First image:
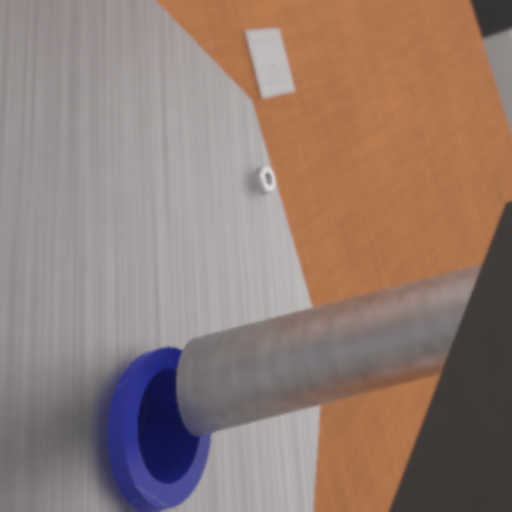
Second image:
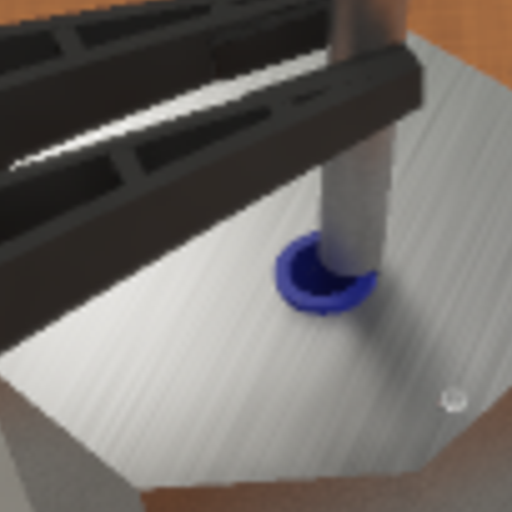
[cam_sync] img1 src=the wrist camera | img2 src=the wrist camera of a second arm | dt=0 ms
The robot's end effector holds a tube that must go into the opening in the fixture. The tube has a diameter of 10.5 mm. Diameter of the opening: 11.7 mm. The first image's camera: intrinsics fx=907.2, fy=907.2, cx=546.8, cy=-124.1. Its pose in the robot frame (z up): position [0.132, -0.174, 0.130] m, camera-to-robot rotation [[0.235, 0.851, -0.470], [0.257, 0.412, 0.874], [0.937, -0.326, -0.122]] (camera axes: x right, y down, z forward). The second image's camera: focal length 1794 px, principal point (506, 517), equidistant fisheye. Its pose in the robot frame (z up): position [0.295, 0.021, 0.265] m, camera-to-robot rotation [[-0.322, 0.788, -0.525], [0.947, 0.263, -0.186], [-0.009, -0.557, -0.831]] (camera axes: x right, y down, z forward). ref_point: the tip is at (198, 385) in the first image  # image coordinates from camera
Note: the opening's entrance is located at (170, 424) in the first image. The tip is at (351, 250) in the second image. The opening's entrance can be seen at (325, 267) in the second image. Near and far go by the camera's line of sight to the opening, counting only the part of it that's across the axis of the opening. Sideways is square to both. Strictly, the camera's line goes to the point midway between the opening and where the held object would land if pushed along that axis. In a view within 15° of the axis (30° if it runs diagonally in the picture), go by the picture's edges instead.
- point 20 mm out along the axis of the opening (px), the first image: (328, 379)
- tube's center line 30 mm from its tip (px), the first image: (440, 323)
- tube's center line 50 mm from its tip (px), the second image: (368, 21)
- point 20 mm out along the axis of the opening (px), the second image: (313, 178)
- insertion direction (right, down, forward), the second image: [0.01, 0.56, 0.83]
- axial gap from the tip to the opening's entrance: 2 mm
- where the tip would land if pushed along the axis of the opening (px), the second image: (351, 257)
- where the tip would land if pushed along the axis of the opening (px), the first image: (185, 389)
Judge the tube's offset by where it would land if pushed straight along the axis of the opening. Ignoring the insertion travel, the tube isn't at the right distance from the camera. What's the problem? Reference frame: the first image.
It's too far from the camera.
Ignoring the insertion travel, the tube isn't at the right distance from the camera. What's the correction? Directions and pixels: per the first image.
Bring it closer to the camera.
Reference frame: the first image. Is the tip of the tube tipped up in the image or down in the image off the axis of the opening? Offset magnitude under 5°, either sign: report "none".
none
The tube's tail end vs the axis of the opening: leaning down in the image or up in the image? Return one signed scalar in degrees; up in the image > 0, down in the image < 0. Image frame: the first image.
-1
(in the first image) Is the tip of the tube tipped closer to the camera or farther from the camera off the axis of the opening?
closer
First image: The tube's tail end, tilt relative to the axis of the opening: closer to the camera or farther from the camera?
farther
